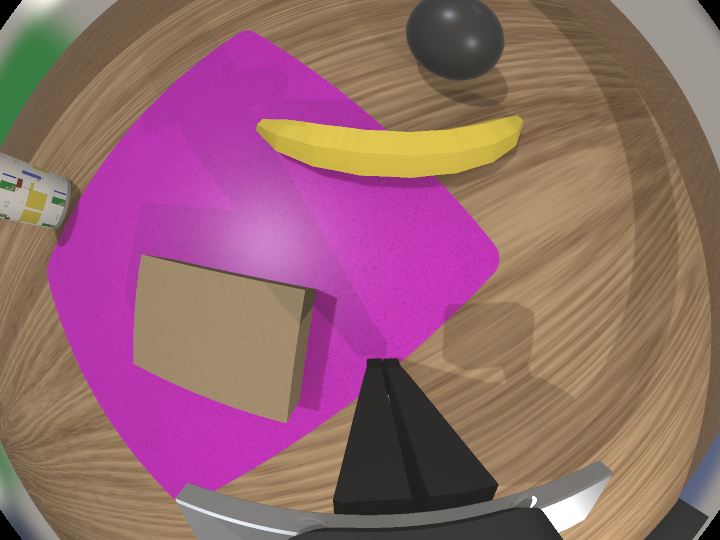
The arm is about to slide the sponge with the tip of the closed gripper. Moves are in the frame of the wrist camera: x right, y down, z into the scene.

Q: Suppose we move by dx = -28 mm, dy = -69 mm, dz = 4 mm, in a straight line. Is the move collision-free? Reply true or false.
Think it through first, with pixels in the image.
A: Path of the gripper's tip: (382, 365) to (324, 225)
Height above the table: 6 mm to 6 mm
Nothing is in the way.
Answer: true

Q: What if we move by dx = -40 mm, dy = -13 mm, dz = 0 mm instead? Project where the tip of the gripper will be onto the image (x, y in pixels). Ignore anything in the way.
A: (300, 340)
